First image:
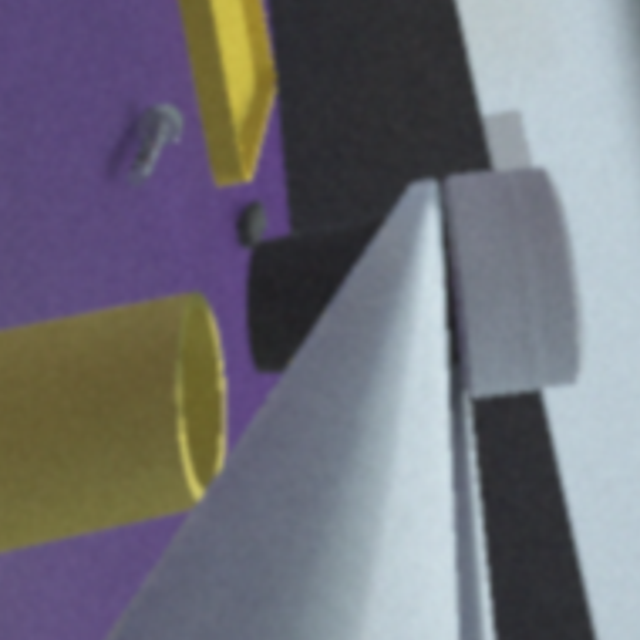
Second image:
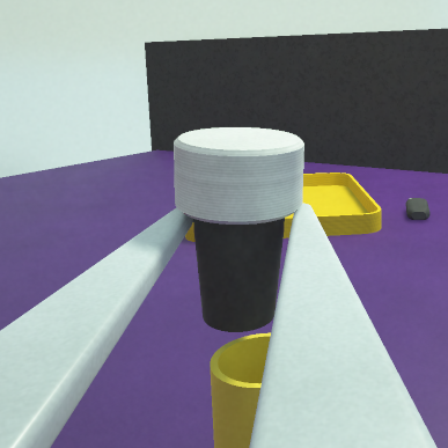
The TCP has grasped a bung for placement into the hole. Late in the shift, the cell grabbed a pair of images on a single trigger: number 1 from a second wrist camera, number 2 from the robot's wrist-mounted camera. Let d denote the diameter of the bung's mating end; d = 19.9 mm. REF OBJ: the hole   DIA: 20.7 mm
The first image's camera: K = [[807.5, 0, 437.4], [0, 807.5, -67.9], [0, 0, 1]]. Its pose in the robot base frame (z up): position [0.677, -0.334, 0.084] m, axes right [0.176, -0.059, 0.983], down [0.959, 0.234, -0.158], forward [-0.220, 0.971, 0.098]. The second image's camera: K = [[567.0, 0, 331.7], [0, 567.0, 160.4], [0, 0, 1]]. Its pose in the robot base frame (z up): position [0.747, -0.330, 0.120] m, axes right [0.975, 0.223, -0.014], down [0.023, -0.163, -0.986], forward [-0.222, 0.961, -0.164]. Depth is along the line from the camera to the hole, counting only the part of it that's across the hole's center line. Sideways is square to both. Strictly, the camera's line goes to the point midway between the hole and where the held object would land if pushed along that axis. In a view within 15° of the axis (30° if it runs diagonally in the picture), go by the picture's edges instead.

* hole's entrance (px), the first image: [203, 392]
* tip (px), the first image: [259, 304]
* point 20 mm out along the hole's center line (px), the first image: [359, 359]
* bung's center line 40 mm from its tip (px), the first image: [548, 270]
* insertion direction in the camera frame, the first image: [-0.98, 0.16, -0.10]
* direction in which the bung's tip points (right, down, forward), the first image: [-0.99, 0.10, -0.03]
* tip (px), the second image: [239, 313]
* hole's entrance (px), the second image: [264, 357]
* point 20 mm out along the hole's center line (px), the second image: [261, 272]
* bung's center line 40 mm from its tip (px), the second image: [240, 146]
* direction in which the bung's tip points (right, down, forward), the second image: [-0.04, 0.97, 0.23]
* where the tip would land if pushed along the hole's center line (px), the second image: [240, 343]
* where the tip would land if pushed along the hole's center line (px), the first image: [205, 315]
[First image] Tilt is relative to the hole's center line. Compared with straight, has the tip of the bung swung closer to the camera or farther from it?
farther
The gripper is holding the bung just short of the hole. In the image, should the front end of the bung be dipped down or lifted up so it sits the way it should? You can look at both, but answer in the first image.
down
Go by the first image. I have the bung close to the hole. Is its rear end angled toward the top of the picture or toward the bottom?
Bottom
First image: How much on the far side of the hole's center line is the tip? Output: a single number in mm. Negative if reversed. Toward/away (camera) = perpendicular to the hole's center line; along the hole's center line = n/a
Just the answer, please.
+3.7
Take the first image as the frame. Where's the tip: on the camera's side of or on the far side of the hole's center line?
far side
